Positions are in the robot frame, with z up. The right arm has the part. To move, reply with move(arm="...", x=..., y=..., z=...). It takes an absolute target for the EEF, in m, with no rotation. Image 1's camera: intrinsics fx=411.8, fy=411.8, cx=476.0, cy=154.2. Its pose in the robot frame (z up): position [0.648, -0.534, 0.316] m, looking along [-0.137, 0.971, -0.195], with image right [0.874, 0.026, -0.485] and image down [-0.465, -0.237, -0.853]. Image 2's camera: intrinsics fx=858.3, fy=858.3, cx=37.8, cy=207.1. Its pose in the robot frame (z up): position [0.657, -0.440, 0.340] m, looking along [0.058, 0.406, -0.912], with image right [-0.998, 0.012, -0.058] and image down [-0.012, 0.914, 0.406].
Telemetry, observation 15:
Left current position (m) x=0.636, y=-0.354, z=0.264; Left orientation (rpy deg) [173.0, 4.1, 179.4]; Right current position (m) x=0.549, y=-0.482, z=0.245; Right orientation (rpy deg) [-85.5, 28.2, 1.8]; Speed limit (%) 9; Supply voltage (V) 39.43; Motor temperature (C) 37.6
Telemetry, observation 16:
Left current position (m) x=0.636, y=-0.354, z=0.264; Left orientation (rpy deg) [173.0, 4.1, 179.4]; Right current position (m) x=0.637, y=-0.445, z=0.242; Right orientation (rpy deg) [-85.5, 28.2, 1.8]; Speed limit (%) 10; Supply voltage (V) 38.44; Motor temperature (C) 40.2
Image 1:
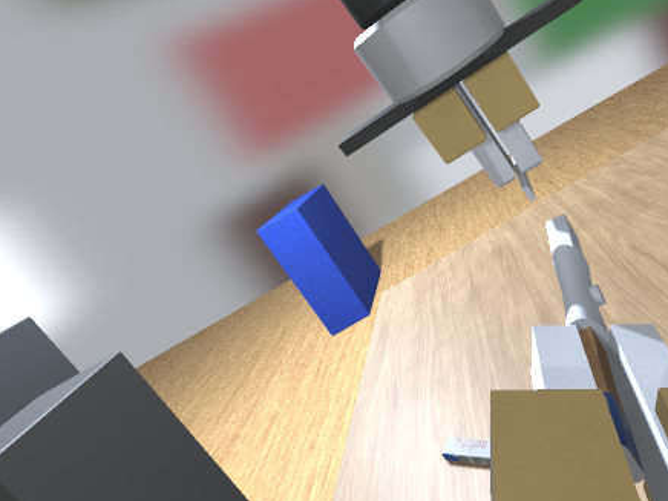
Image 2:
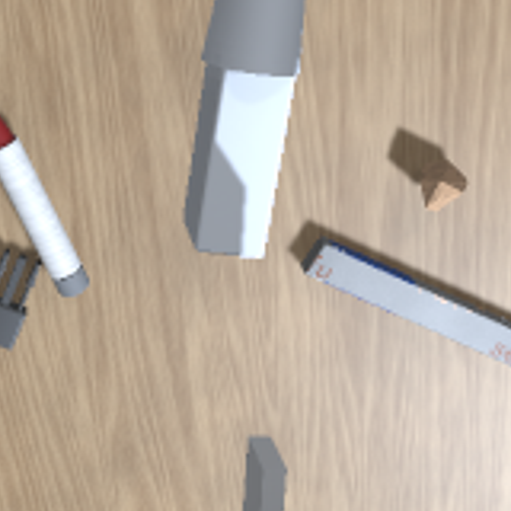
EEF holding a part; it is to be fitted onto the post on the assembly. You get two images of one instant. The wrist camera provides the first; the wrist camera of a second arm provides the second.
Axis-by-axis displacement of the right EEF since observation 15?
x=0.088, y=0.037, z=-0.003
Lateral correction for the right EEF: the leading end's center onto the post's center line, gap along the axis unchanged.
move(arm="right", x=0.631, y=-0.446, z=0.248)
